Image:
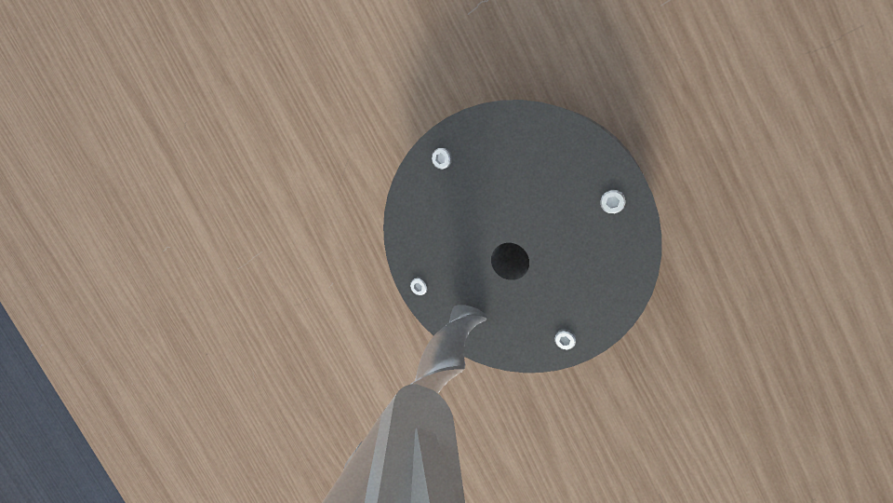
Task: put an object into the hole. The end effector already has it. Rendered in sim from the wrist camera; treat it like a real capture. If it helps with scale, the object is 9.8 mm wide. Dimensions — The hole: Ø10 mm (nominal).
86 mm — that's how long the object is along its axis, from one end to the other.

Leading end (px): (469, 313)
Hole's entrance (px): (509, 261)
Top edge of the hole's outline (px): (510, 242)
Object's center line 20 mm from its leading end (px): (449, 351)
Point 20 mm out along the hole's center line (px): (487, 289)
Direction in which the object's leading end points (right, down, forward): [0.29, -0.28, 0.91]
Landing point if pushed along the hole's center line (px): (471, 310)
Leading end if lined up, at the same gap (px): (508, 263)
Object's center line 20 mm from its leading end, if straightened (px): (441, 349)
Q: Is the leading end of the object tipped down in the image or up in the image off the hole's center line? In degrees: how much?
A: 0°
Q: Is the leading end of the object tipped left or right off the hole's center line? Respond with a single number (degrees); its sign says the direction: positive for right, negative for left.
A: -6
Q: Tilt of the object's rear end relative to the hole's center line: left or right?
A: Right
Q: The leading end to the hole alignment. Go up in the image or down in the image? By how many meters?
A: 0.0157 m up
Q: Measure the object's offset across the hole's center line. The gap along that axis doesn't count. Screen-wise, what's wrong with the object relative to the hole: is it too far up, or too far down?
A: It's too far down on the screen.
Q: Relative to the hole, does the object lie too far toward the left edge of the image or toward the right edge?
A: It lies too far toward the left edge.
